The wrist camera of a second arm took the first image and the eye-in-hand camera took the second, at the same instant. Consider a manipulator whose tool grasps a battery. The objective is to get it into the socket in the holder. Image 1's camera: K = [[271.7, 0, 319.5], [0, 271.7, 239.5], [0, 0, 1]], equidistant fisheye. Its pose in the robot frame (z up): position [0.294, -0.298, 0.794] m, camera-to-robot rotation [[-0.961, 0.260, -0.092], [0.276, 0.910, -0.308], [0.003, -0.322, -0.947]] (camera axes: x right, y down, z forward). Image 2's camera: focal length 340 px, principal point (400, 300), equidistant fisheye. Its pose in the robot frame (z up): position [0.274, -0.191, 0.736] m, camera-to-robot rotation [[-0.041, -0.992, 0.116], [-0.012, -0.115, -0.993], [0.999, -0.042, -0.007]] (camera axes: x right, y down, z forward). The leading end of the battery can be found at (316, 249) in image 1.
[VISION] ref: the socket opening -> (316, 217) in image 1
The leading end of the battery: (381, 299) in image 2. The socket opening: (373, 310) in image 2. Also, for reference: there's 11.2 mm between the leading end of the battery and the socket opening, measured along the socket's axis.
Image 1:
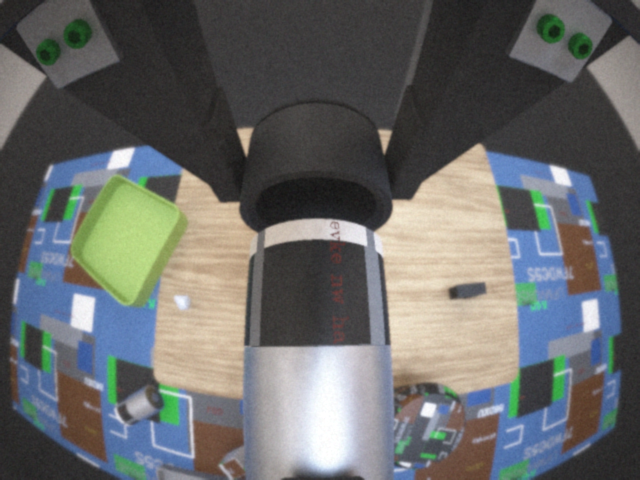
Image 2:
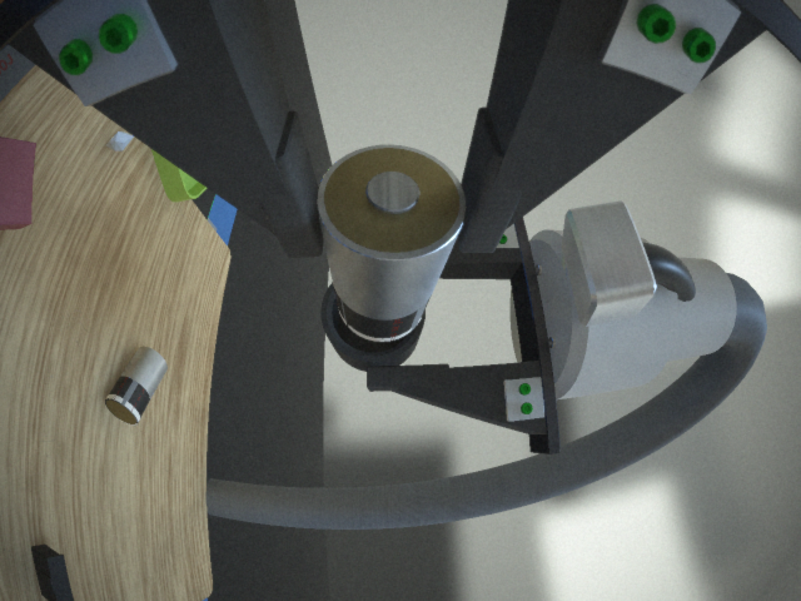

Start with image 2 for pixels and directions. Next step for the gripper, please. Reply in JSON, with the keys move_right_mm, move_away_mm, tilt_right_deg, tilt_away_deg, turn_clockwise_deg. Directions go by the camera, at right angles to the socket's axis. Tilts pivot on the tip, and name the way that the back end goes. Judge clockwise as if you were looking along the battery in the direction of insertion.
{"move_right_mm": -3.5, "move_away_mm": 0.1, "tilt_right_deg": -3, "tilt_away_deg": 0, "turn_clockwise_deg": 0}

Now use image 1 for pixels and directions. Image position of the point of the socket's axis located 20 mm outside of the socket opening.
(317, 287)

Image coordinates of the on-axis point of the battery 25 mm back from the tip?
(317, 351)

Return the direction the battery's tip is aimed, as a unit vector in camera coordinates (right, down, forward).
[-0.02, -0.91, 0.43]

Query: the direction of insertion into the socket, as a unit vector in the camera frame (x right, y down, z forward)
[-0.02, -0.92, 0.38]

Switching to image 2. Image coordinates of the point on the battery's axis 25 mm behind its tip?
(384, 268)

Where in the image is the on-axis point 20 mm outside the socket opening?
(371, 290)

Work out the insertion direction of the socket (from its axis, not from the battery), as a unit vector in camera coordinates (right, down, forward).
[-0.04, 0.37, 0.93]

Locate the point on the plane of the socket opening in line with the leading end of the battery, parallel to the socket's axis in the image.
(381, 309)

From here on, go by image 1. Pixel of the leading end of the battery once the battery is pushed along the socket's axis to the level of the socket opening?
(315, 210)

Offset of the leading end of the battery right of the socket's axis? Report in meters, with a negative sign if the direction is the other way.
-0.0001
